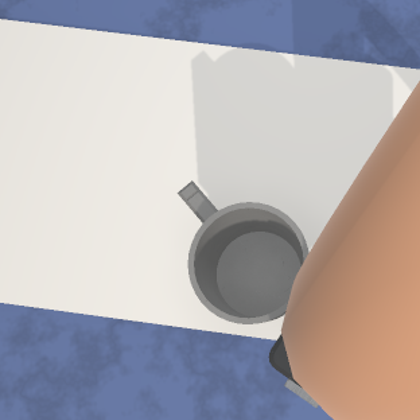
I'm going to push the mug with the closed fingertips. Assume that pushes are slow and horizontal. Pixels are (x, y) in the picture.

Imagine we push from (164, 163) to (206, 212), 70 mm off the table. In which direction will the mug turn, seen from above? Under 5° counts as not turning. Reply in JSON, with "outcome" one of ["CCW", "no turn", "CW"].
{"outcome": "no turn"}
